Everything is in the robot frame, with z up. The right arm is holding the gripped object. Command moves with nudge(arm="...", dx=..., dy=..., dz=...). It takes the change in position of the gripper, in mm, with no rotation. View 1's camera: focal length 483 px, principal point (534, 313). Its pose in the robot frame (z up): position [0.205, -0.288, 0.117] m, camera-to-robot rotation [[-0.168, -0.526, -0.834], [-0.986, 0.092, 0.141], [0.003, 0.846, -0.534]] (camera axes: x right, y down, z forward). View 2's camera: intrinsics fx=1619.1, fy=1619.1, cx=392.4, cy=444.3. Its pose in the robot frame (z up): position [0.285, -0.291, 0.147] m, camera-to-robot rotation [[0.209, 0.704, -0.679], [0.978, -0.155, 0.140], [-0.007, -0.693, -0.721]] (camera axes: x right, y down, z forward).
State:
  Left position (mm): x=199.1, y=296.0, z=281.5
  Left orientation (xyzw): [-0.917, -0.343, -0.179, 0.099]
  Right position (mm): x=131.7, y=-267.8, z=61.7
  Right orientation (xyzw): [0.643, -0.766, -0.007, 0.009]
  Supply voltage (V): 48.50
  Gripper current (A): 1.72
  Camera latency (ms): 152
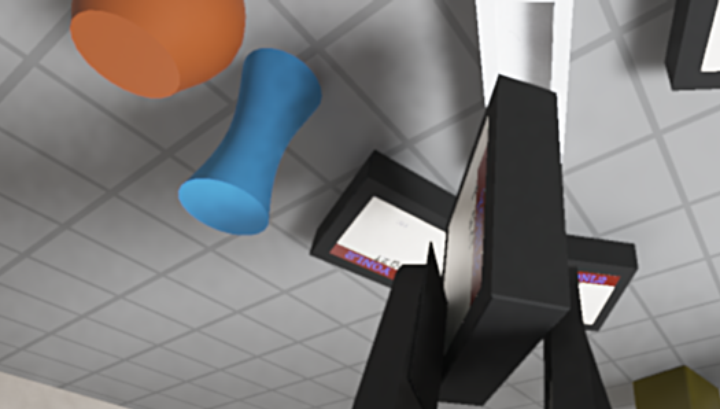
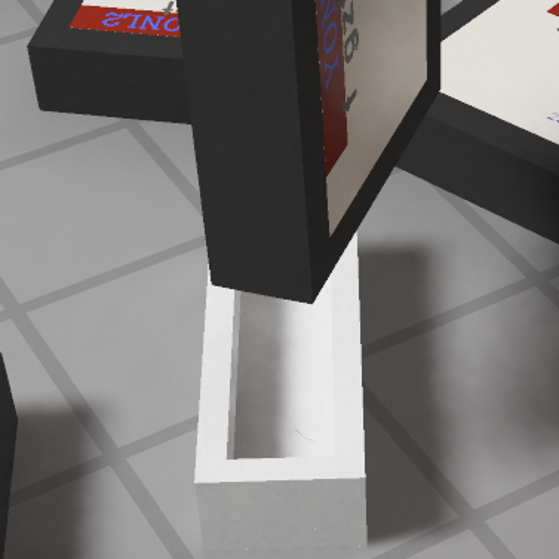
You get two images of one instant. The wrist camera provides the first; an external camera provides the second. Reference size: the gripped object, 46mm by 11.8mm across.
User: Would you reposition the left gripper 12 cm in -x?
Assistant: nudge(arm="left", dx=-120.0, dy=0.0, dz=0.0)
